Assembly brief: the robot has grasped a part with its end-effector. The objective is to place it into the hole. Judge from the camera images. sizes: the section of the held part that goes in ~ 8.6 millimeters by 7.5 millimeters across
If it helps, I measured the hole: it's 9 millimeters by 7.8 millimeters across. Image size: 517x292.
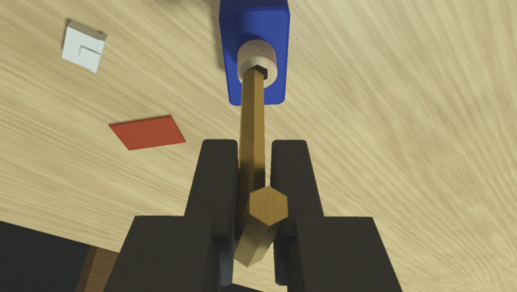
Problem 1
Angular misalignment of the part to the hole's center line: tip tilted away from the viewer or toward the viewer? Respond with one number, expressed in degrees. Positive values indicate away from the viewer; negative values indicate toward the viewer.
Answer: -2
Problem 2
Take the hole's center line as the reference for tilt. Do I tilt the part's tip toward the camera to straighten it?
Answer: No.
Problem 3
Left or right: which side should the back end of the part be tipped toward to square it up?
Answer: Right
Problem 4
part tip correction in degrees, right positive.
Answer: -2
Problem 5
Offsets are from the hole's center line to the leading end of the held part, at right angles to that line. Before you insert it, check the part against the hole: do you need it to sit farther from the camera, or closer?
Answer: Closer
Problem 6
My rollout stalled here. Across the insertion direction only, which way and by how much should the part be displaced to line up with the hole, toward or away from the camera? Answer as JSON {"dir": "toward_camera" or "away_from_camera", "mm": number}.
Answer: {"dir": "toward_camera", "mm": 0.7}
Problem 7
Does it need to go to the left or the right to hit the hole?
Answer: right
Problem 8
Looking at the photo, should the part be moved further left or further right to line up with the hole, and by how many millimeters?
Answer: Further right, 1.8 mm
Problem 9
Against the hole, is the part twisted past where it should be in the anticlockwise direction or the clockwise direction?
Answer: clockwise
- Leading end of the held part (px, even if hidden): [252, 77]
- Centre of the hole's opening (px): [257, 74]
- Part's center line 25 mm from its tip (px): [252, 126]
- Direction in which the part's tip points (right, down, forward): [0.00, -0.80, 0.61]
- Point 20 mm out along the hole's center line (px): [259, 111]
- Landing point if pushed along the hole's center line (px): [252, 76]
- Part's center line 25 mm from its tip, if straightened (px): [254, 125]
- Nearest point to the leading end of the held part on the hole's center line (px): [257, 75]
